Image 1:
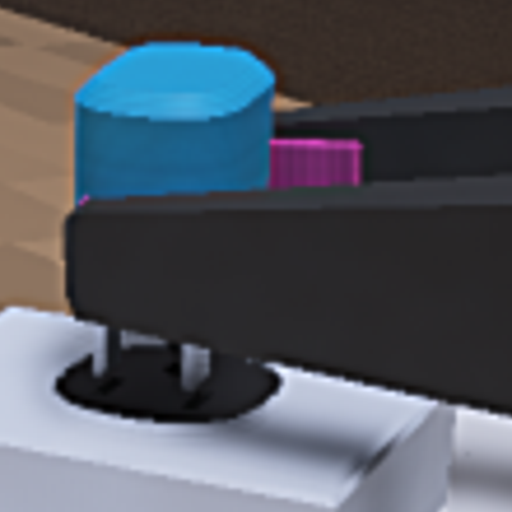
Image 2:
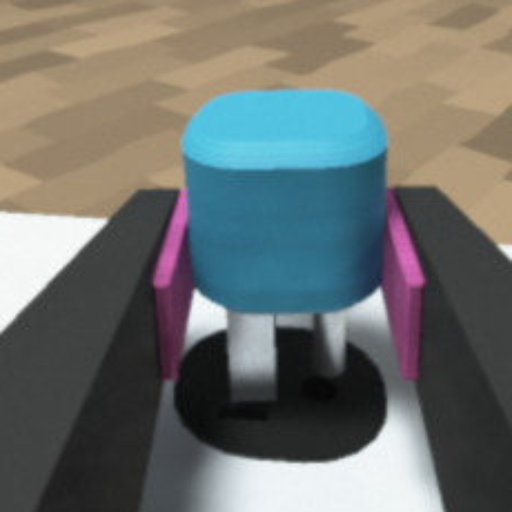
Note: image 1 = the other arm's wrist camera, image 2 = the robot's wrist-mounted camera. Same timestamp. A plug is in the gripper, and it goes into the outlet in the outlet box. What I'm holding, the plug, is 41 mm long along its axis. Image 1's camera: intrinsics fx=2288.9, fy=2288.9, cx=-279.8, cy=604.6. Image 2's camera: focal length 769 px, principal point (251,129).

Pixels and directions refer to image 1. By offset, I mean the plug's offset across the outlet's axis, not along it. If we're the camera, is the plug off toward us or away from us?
away from us

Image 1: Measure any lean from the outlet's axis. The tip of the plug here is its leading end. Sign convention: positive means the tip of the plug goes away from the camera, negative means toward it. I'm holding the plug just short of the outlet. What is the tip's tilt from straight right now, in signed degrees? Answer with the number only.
5
